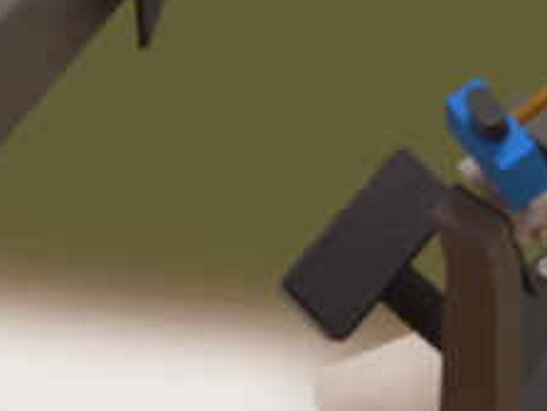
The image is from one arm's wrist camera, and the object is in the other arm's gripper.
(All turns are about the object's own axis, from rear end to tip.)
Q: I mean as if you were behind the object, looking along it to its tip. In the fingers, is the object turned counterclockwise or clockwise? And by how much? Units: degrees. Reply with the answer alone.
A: 18° counterclockwise
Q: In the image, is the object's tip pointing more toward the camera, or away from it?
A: toward
